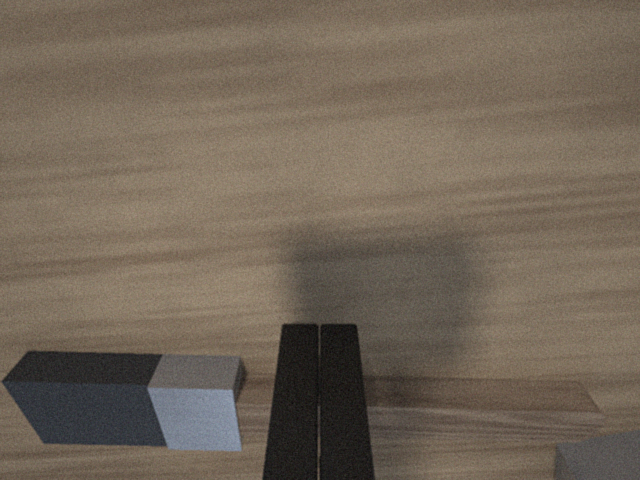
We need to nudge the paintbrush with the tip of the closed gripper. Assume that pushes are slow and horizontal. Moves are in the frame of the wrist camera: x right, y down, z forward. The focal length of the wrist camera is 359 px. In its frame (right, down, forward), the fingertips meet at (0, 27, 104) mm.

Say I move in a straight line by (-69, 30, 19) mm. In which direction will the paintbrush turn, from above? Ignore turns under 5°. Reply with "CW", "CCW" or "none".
CCW
